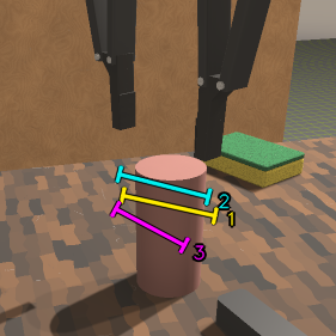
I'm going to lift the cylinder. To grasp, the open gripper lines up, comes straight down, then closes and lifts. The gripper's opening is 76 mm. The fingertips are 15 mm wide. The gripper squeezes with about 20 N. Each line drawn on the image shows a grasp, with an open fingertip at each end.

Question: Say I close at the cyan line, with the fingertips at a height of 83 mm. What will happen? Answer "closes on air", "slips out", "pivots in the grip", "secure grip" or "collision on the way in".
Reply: secure grip
